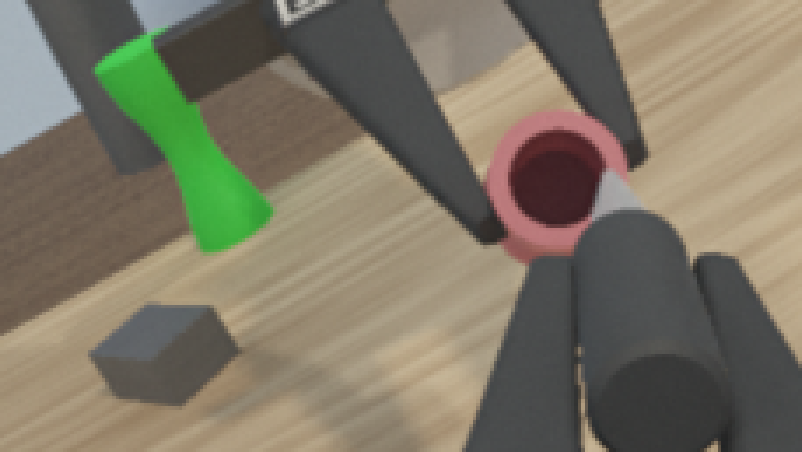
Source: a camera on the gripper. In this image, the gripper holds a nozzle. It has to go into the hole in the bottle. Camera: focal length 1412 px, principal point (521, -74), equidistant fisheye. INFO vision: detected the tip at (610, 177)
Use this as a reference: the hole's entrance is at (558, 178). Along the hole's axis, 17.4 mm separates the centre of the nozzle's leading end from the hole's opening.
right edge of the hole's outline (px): (608, 177)
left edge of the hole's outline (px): (508, 178)
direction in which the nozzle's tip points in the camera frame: [0.00, -0.13, 0.99]
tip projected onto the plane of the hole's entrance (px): (604, 187)

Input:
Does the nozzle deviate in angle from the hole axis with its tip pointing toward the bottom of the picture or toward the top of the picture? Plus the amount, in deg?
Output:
up, 23 degrees

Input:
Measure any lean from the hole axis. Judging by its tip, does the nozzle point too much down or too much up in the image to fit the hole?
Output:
up

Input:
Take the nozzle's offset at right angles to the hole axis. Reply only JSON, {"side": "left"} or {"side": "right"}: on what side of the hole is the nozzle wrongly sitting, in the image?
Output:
{"side": "right"}

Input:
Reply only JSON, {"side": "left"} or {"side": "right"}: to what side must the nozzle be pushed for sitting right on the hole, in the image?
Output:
{"side": "left"}

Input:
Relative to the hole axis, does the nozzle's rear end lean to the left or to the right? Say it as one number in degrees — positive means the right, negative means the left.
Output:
1

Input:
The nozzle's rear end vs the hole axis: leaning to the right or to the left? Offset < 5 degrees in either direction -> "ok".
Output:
ok

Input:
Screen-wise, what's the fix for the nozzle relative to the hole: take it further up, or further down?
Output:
Take it further up on the screen.

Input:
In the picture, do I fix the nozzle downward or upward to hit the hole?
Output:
Fix it upward in the picture.
